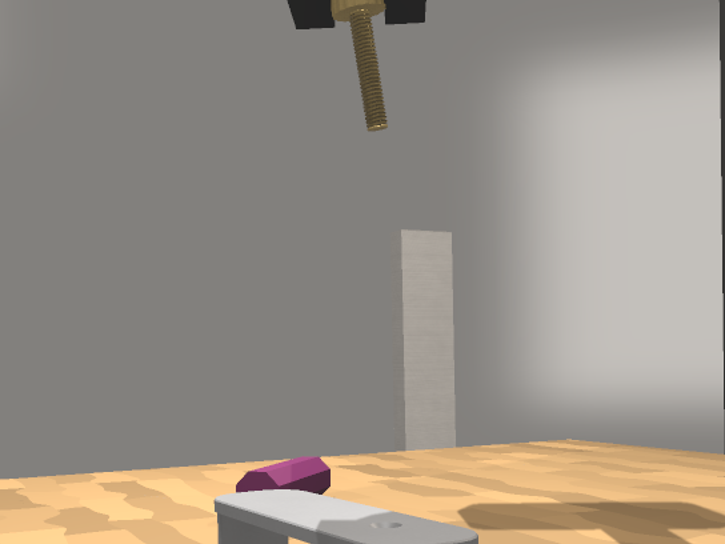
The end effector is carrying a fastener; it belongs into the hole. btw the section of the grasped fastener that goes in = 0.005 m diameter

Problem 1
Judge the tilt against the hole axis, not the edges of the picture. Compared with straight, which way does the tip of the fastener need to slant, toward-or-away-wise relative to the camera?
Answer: Toward the camera
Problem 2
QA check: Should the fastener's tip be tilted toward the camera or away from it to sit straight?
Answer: The tip should be tilted 6° toward the camera.
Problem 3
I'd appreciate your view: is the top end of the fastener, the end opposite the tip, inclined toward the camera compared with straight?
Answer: Yes
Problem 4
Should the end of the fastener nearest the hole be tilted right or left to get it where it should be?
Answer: left
